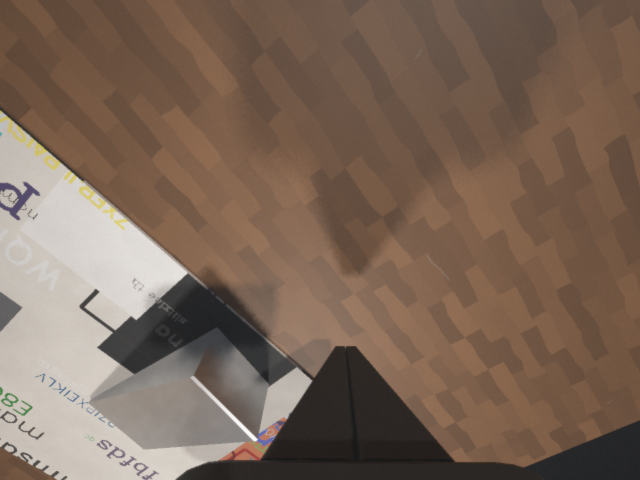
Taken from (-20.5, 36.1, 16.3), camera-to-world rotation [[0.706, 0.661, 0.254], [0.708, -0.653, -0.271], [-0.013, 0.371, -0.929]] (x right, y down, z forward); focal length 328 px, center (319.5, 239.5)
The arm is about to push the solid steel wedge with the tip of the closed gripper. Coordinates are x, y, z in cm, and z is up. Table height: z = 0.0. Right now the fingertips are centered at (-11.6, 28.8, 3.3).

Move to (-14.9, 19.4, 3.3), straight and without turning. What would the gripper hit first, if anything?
The solid steel wedge

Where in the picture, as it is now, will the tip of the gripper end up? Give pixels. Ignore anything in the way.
(179, 417)
